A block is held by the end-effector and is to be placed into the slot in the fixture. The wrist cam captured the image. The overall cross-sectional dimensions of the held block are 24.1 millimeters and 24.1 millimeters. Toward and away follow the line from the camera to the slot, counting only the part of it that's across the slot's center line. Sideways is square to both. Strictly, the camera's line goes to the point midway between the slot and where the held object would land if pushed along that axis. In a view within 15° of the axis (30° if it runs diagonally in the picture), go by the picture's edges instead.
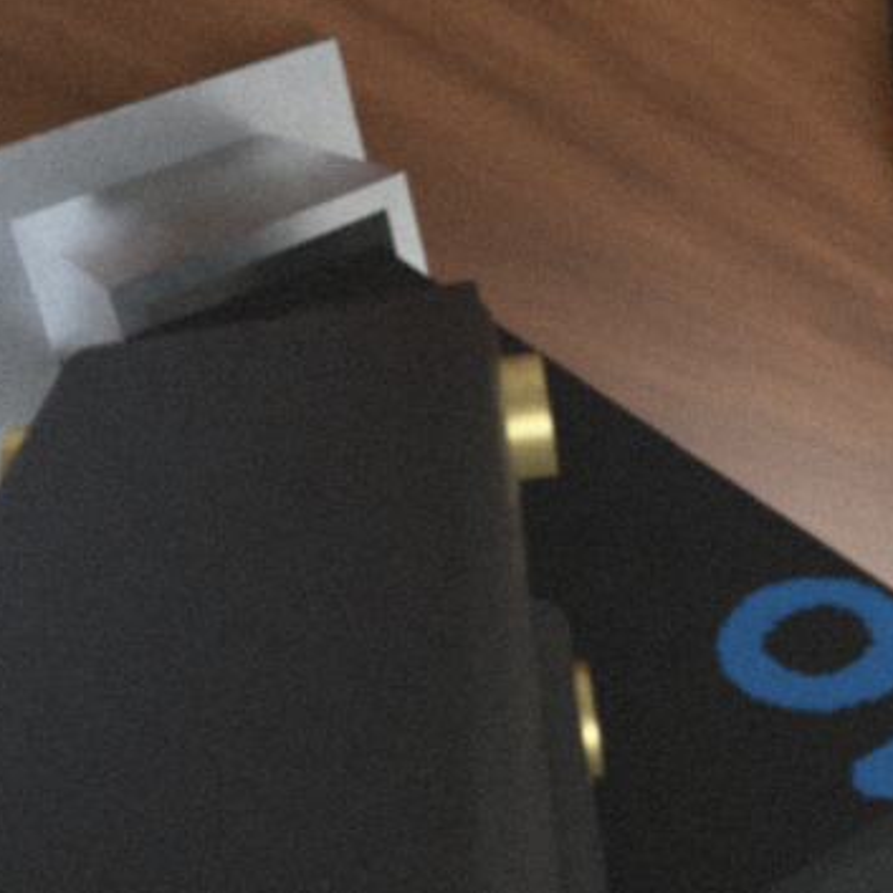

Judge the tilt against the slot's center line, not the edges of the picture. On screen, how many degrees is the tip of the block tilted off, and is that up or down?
7°, up

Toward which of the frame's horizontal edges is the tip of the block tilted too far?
Toward the top edge

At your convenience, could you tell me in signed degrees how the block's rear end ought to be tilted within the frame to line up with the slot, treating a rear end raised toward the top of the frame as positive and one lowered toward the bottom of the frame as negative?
+7°

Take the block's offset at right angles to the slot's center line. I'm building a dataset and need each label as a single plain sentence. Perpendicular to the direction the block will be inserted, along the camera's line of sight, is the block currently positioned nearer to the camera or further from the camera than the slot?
It is positioned nearer to the camera.

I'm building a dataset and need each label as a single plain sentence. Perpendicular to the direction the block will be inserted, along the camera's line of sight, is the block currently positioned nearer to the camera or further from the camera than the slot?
It is positioned nearer to the camera.

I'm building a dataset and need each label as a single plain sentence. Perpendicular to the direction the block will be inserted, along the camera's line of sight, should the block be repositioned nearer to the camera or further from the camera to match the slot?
It should be repositioned further from the camera.

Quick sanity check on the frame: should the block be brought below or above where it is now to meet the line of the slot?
Above
